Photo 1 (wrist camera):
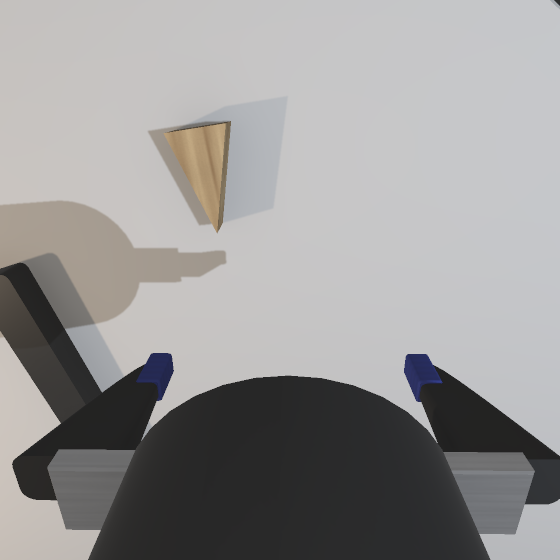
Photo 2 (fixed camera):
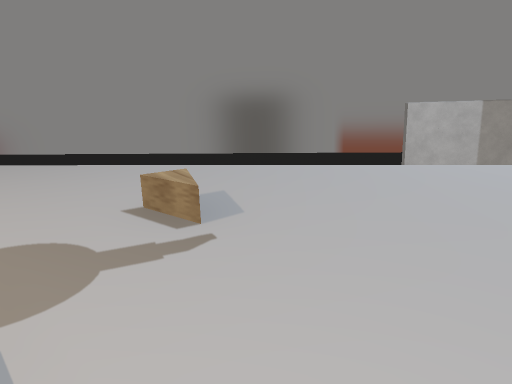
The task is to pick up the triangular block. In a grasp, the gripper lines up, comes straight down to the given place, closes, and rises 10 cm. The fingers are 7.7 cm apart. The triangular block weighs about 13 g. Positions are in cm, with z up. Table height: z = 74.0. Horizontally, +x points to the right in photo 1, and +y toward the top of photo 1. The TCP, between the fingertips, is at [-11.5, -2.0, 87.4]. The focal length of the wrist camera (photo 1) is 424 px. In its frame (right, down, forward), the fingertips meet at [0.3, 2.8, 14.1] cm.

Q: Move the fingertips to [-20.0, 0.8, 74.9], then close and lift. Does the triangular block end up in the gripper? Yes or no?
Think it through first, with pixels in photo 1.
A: Open fingertips: [77, 198] and [209, 197]
Their height above the table: 0.9 cm
Way in: a finger hits the triangular block at [215, 196].
Answer: No

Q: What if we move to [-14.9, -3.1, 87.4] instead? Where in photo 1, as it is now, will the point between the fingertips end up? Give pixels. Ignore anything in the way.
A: [189, 390]

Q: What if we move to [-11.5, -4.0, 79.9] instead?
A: [287, 313]

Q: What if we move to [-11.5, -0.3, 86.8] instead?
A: [288, 310]

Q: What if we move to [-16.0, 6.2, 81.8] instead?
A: [170, 96]

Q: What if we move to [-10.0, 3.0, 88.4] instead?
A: [345, 227]

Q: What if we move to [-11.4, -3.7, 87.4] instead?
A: [291, 403]

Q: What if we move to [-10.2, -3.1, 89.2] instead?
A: [330, 426]

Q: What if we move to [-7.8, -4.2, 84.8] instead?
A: [378, 373]
